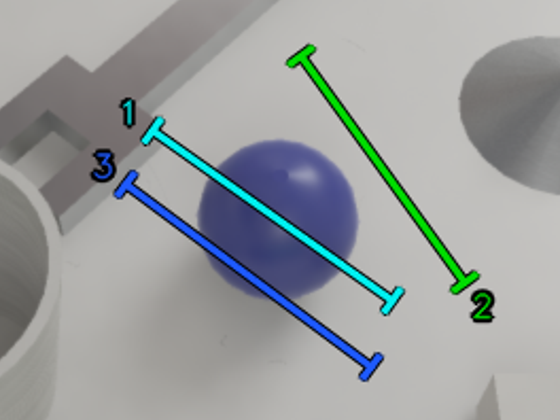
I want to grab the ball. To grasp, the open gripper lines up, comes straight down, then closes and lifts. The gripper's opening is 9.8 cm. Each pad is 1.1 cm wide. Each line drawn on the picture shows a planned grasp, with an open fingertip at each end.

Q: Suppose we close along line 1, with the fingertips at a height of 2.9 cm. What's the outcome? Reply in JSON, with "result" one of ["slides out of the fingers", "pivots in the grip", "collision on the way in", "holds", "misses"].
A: {"result": "holds"}
